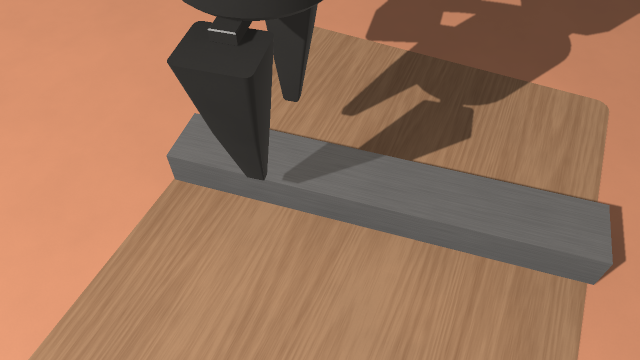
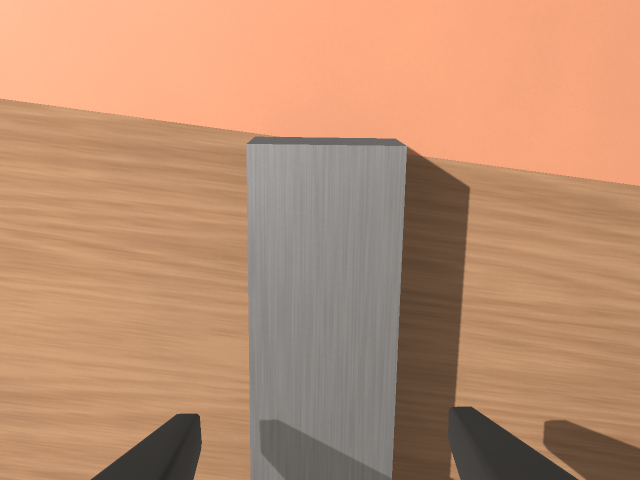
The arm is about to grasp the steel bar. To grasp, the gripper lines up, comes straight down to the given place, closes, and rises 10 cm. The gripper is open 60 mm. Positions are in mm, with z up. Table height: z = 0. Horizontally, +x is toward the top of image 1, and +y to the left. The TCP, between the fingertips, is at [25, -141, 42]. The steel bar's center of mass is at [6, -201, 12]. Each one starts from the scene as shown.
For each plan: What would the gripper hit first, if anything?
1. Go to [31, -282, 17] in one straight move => The steel bar
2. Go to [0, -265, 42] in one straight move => Nothing
